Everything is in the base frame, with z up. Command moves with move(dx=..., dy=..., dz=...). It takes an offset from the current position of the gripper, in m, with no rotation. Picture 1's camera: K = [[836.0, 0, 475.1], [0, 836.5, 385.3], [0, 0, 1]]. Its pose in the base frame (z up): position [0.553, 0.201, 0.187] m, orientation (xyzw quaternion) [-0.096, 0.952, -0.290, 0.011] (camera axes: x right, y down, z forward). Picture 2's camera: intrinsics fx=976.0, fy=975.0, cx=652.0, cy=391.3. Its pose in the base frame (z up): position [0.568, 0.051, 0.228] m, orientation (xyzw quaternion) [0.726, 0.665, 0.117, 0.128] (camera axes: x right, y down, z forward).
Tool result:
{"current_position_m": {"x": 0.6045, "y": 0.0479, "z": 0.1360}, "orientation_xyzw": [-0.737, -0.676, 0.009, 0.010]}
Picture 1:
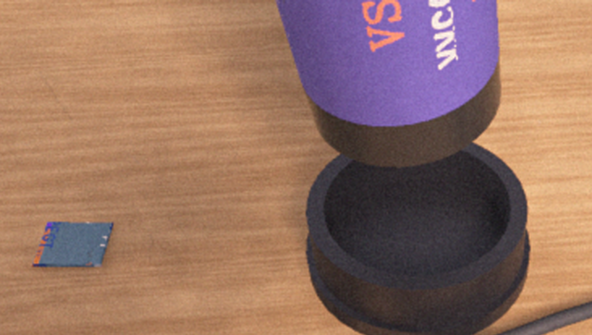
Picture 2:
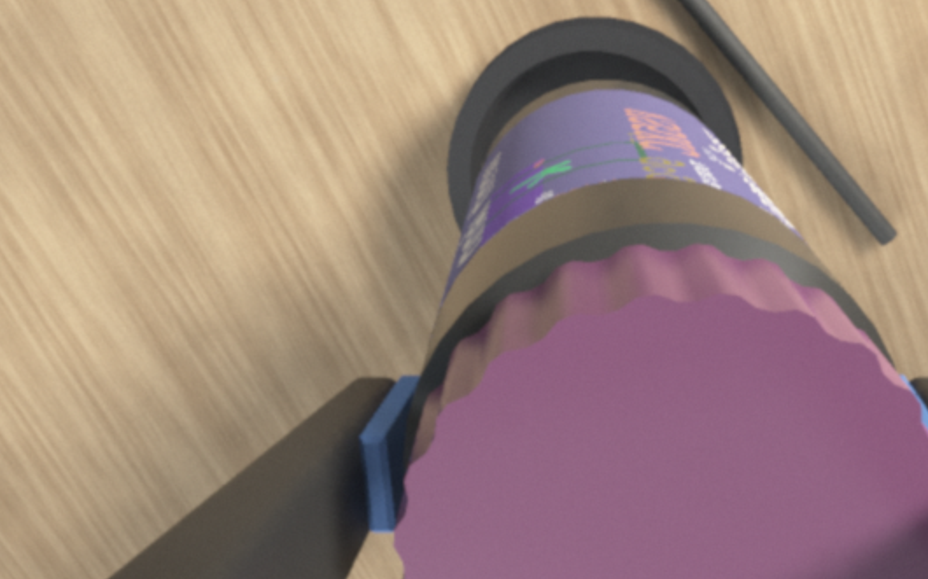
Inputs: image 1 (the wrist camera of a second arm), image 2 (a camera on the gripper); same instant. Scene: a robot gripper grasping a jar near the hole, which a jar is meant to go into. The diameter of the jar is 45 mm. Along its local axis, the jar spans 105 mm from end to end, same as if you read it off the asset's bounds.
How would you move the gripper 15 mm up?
move(dx=0.0000, dy=0.0000, dz=0.0150)
